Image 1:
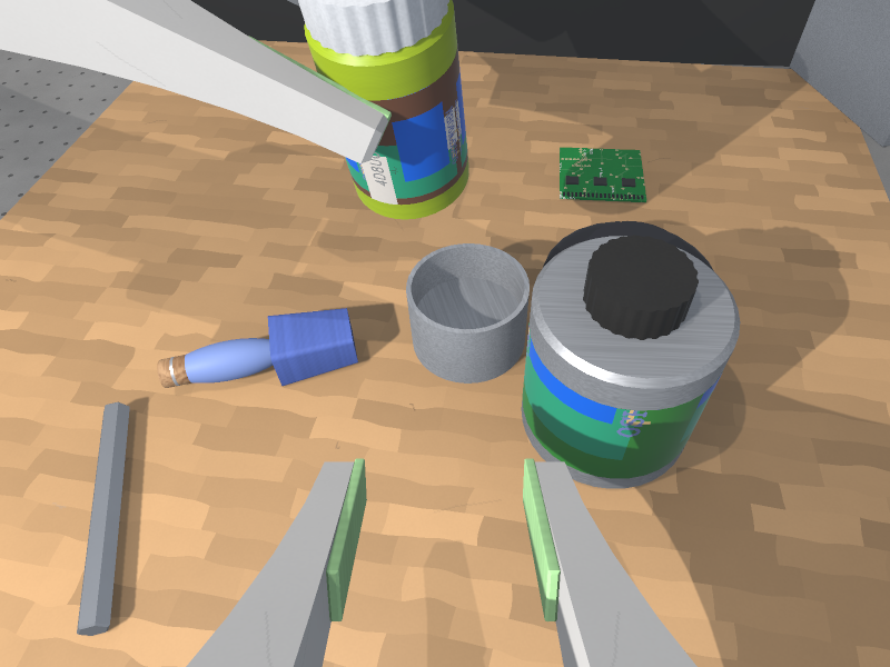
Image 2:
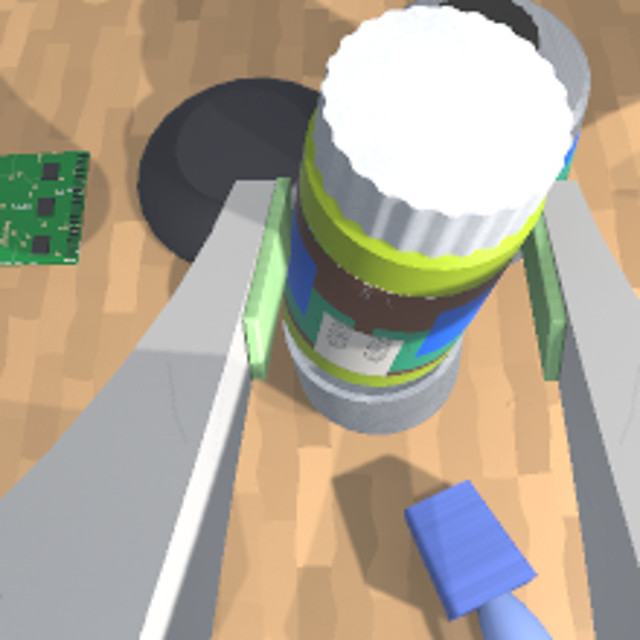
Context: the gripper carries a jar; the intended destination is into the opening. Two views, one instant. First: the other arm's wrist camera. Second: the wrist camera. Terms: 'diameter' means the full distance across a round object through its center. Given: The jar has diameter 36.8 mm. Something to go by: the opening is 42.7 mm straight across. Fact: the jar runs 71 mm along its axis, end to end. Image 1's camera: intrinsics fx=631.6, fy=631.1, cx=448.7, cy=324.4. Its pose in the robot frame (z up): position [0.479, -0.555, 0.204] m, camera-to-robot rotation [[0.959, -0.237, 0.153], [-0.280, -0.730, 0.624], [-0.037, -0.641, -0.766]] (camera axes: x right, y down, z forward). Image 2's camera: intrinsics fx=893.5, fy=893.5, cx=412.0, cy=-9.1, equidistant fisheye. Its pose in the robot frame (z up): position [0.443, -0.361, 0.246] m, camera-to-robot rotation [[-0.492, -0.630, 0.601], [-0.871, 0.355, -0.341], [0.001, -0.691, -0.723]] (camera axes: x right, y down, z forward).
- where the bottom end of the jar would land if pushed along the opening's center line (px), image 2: (379, 379)
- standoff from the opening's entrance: 48 mm
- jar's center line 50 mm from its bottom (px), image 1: (383, 40)
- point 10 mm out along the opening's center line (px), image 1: (467, 266)
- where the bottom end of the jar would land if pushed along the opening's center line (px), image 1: (422, 282)
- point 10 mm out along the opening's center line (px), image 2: (372, 302)
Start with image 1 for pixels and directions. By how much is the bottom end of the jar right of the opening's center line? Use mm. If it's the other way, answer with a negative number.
-17
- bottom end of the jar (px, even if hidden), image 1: (412, 178)
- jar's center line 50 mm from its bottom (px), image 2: (420, 180)
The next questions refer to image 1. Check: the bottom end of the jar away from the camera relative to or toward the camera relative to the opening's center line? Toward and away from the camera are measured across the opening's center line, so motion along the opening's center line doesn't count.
away
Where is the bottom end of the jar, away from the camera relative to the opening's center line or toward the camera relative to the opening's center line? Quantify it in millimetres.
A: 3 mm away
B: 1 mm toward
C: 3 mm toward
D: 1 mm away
A
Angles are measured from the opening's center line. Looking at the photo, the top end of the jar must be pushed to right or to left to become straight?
right
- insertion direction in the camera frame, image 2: [0.00, 0.69, 0.72]
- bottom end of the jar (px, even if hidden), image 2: (372, 303)
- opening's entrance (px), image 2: (374, 317)
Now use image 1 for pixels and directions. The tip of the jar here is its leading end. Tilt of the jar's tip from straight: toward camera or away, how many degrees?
Away, 10.0°
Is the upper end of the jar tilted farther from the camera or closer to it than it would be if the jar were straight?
closer
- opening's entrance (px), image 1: (467, 285)
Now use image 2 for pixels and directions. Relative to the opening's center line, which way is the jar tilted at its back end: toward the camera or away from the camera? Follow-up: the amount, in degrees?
toward, 2.1°
